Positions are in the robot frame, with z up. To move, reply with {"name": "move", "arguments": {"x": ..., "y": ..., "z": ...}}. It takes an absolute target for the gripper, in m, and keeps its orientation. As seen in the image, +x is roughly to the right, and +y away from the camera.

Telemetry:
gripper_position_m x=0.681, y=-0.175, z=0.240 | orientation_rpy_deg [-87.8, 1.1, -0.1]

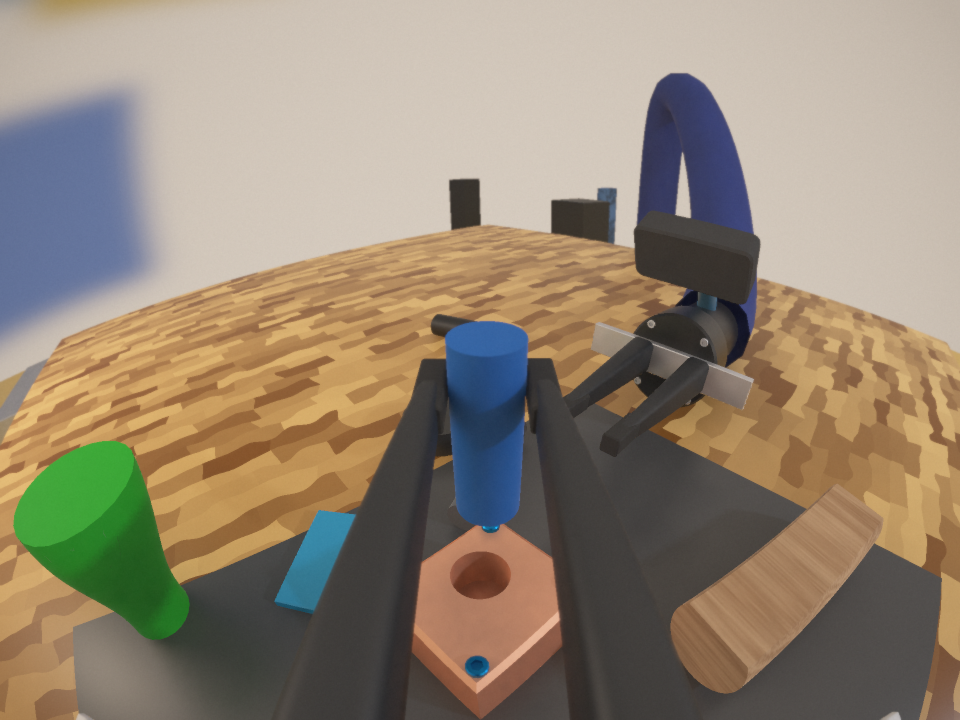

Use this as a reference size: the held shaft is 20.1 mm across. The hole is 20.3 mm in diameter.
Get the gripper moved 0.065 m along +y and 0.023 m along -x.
{"name": "move", "arguments": {"x": 0.658, "y": -0.110, "z": 0.240}}
